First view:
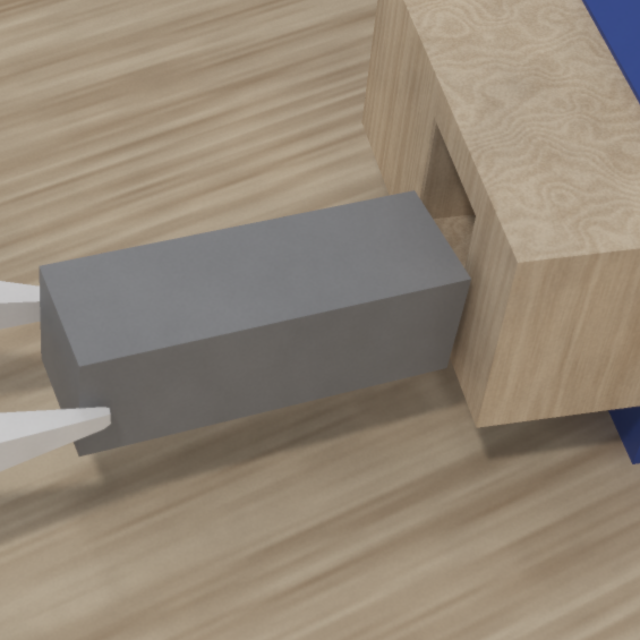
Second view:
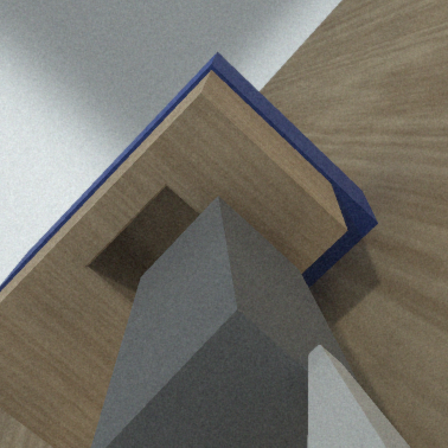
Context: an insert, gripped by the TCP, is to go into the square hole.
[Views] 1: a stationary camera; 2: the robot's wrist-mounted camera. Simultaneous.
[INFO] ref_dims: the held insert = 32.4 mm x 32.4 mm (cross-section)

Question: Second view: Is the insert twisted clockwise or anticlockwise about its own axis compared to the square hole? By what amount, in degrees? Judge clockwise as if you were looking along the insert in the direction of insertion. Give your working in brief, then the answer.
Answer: Across its tip, its midline runs from [182, 313] to [259, 232]
Matched to the square hole, that would run from [182, 313] to [259, 232]
So it's rolled about 0°
=> 0 degrees

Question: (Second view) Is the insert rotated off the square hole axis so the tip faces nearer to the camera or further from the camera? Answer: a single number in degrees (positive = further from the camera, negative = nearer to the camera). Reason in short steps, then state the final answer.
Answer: If it were straight, the insert would be seen about 25° from end-on
It's seen about 16° from end-on
Its tail end leans 25 - 16 = 9° nearer to the camera, so its tip points further from the camera
=> +9

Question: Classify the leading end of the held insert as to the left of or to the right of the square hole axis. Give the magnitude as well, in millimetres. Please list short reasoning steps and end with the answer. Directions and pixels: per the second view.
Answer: Tip at [220, 273], square hole at [170, 265]
Gap along the axis ≈ 4.8 mm
Pushed straight in, it lands at [221, 266]
Its miss has a component of 49.7 px to the right
Scale that way ≈ 3.38 px/mm
Offset = 49.7 / 3.38 = 14.7 mm
=> 14.7 mm right
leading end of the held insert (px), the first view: [430, 279]
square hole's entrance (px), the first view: [443, 218]
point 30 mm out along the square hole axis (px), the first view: [328, 231]
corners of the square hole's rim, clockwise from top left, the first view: [434, 120], [474, 216], [453, 315], [416, 220]
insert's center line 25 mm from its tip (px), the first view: [340, 299]
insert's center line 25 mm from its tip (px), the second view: [223, 300]
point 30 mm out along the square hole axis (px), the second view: [156, 314]
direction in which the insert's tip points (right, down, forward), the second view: [-0.11, -0.12, 0.99]
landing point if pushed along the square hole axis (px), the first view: [449, 277]
